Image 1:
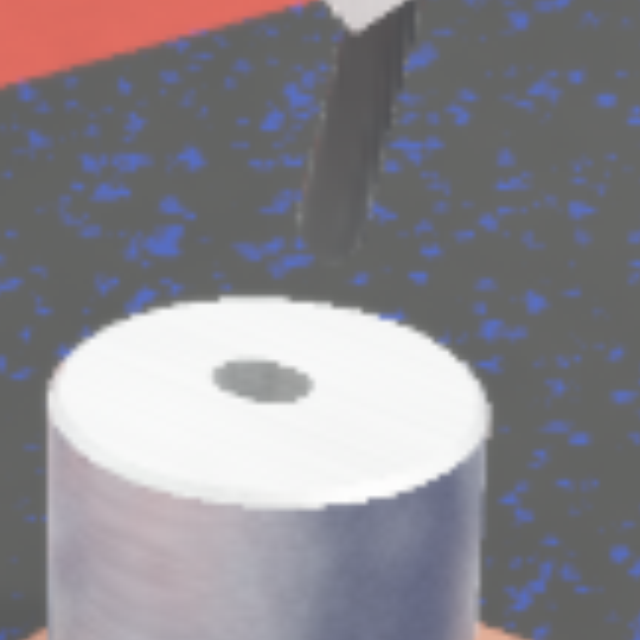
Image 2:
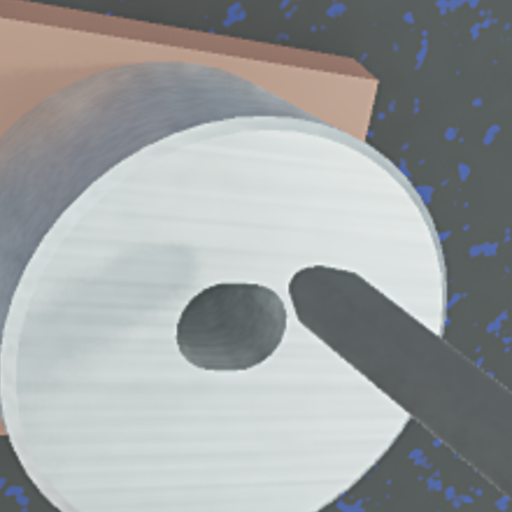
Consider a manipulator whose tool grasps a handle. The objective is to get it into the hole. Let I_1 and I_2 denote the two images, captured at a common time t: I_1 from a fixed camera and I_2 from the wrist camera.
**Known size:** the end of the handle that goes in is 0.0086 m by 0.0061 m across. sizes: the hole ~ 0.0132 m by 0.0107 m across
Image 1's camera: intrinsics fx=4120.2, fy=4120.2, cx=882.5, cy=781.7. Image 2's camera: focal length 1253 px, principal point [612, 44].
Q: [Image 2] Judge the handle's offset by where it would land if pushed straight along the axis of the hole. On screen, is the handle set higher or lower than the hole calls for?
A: higher
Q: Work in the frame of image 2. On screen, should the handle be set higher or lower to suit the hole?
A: lower
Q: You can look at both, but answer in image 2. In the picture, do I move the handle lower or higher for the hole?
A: Move it lower in the picture.
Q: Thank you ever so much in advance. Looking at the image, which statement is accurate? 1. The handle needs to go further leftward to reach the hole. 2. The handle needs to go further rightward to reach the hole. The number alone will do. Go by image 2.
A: 1
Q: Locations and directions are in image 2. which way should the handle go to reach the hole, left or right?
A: left
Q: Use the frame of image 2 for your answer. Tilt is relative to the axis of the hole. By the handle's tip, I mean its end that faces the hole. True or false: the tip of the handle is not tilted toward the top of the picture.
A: False
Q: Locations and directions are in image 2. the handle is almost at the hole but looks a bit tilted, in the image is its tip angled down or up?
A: its tip is angled up.
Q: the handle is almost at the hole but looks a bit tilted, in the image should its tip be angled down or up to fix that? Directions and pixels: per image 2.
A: its tip should be angled down.
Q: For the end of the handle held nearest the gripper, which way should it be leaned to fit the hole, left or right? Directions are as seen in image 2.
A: left
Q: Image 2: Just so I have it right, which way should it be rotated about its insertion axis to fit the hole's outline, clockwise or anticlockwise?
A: Clockwise
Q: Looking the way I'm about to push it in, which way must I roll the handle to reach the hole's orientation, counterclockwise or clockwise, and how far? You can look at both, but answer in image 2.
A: Clockwise, 6.3°.
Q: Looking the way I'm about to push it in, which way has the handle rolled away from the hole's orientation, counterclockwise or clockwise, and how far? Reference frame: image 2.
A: Counterclockwise, 6.3°.
